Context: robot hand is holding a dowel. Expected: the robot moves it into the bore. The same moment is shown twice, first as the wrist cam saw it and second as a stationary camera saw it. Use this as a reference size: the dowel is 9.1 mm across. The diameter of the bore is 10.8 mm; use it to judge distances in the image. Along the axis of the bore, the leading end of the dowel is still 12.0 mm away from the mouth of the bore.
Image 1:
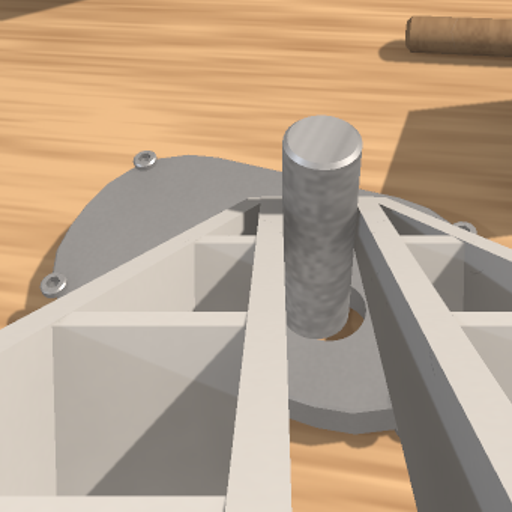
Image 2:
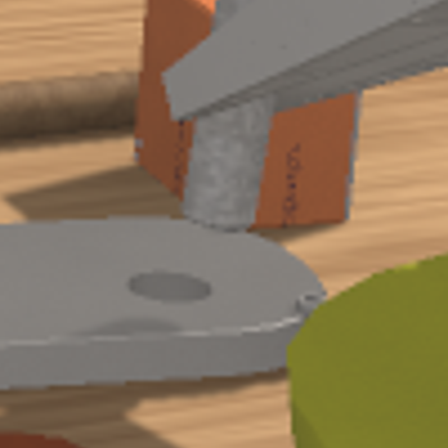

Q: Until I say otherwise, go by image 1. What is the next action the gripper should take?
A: Tilt the dowel's top 7 degrees left, pivoting on its leading end. Move the dowel 2 mm right and 9 mm farther from the camera. Then guide it straight in.
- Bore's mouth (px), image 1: (330, 310)
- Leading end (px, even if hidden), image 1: (315, 312)
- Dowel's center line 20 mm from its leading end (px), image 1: (319, 211)
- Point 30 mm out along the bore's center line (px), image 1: (312, 171)
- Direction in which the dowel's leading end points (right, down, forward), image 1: [0.00, 0.79, 0.62]
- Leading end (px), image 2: (216, 220)
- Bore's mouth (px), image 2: (169, 287)
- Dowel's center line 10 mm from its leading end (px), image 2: (230, 141)
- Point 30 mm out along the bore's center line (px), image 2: (189, 56)
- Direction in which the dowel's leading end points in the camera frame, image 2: [-0.15, 0.91, 0.38]
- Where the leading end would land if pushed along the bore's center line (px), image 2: (208, 311)
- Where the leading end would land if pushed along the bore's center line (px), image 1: (322, 362)
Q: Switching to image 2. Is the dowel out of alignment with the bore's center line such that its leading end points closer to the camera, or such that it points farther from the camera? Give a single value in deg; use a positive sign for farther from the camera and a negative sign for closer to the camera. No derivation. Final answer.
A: -5
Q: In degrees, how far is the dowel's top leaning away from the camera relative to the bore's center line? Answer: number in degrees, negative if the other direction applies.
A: +5
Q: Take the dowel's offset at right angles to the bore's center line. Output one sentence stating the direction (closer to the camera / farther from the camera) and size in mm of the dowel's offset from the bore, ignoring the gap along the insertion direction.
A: The dowel is 7 mm closer to the camera.
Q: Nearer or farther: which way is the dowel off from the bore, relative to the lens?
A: Nearer
